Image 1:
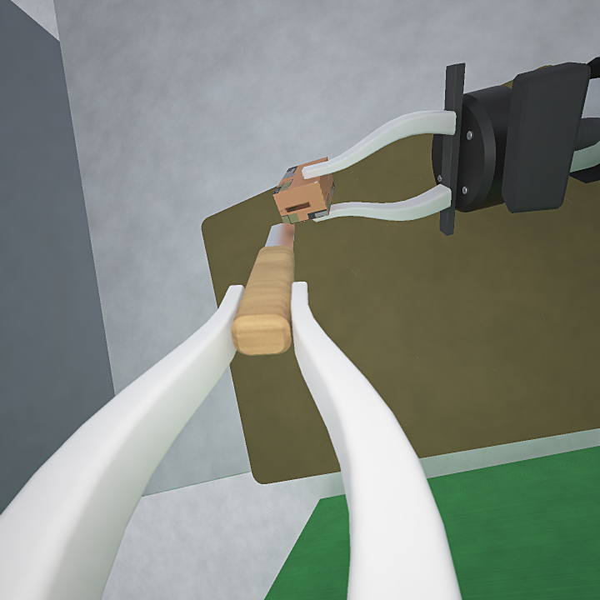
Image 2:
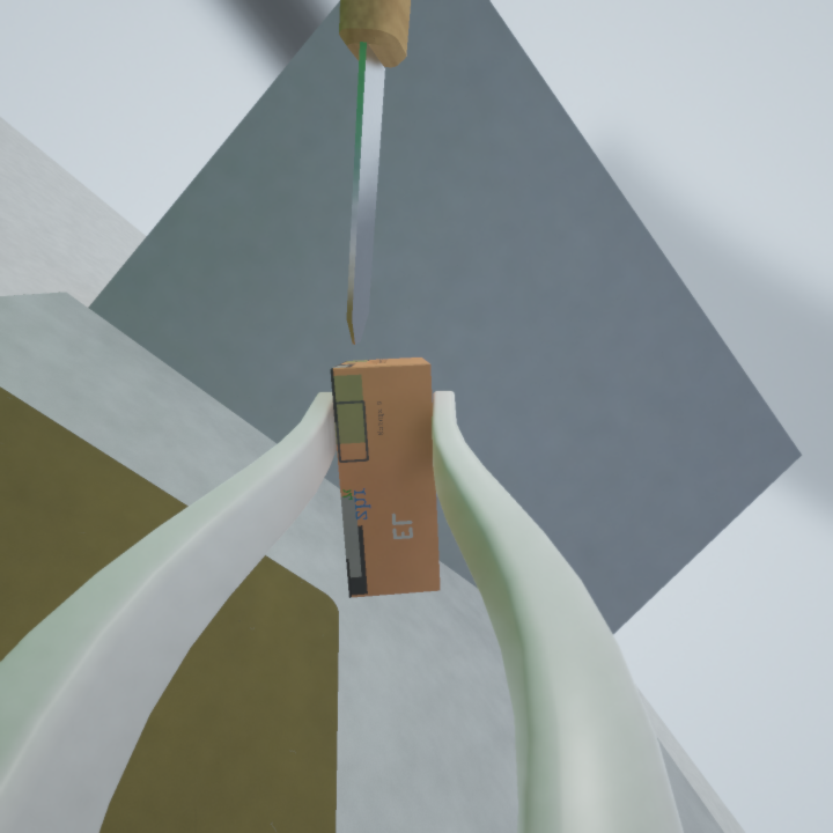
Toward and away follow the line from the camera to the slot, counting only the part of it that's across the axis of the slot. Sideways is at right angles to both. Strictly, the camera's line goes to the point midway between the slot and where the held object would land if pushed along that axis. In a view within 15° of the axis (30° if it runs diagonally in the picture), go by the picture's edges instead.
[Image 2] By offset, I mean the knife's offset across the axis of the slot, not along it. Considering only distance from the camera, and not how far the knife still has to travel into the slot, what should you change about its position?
Move it closer to the camera
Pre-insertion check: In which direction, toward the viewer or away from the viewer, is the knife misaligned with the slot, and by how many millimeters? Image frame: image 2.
Away from the viewer, 11.7 mm
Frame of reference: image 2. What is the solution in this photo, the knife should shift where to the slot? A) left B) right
B
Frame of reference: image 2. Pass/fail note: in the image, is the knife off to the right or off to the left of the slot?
Off to the left
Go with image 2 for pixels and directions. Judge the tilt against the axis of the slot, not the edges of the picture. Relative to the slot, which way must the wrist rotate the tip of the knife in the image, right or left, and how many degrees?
Right, 7 degrees
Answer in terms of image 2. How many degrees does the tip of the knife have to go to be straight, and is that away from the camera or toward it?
13°, toward the camera
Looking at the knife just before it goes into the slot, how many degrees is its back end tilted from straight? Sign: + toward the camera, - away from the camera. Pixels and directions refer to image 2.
+13°
